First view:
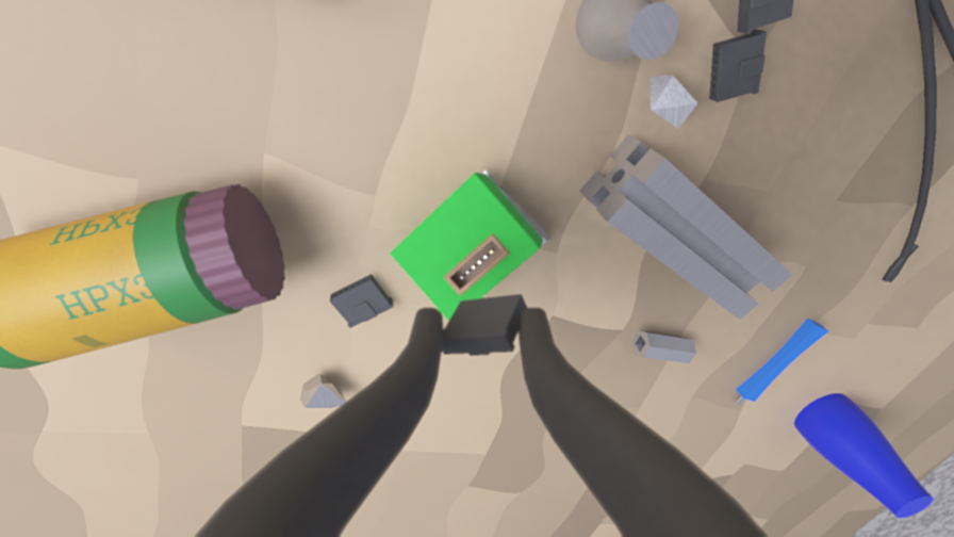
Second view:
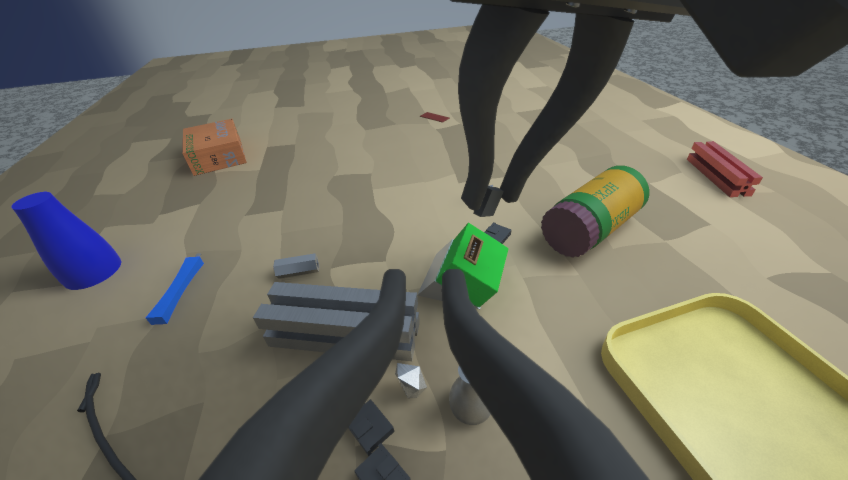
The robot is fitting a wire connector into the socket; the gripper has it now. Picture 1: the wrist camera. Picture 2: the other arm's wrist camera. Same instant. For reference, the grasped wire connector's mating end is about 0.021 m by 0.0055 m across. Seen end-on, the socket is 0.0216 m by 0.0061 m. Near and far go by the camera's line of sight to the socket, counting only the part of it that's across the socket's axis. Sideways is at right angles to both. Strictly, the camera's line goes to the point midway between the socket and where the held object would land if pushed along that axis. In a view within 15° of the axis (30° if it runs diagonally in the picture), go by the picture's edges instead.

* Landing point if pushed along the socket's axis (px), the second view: (458, 243)
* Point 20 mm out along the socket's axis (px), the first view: (463, 276)
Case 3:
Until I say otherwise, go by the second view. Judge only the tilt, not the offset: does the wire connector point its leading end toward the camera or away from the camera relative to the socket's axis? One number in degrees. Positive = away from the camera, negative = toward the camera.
-24
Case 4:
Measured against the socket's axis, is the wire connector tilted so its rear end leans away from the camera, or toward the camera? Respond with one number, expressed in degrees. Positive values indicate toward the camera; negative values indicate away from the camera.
-24
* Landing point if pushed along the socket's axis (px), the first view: (506, 281)
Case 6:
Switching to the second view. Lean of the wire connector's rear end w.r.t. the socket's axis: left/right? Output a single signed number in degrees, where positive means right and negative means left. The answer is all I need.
-18
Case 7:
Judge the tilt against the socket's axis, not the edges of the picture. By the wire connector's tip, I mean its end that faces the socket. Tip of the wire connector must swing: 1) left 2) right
1
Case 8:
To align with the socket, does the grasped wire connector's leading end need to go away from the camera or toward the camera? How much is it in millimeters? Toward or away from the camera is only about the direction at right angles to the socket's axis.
Away, 7.7 mm
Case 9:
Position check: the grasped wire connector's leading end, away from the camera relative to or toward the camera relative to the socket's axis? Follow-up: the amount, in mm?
Toward, 7.7 mm
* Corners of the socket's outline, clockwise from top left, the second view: (474, 236), (481, 241), (474, 261), (467, 256)
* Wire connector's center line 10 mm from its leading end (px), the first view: (482, 326)
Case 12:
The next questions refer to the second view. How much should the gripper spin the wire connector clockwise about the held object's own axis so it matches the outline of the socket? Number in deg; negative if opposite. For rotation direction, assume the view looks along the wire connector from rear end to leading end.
-25
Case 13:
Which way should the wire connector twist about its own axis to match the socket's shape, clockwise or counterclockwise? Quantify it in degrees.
Counterclockwise, 25°
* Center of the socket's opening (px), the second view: (474, 248)
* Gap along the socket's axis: 31.5 mm
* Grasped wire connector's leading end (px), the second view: (483, 214)
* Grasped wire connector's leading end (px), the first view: (493, 303)
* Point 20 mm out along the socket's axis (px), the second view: (490, 231)
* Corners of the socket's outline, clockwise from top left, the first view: (449, 277), (491, 240), (502, 252), (459, 290)
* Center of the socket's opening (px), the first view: (475, 265)
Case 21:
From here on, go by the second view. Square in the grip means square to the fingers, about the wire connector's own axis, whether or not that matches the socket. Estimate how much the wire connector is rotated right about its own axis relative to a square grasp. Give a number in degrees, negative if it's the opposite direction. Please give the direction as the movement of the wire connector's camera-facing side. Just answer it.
25
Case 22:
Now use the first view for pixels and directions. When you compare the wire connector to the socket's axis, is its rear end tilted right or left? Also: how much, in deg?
Left, 11°
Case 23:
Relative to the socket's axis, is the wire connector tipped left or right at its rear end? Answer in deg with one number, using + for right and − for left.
-11
